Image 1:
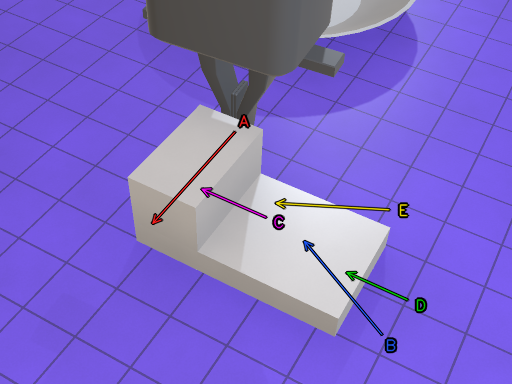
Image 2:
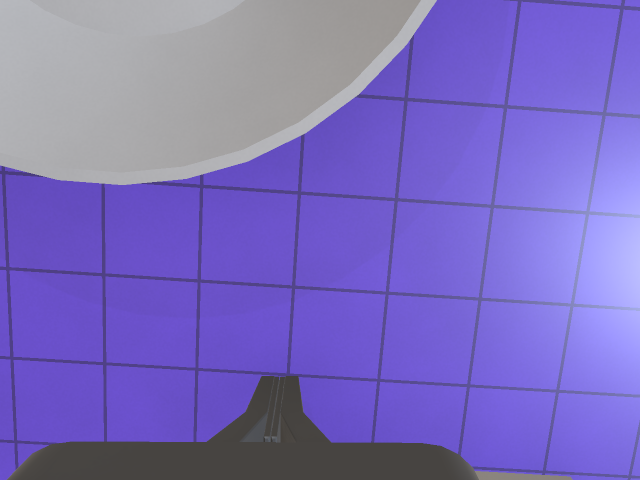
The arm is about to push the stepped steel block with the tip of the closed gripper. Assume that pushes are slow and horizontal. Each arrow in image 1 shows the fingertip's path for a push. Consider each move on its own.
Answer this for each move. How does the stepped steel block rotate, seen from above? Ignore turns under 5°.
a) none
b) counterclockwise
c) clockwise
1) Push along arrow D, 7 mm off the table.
a
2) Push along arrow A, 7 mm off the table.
b
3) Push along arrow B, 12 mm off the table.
b
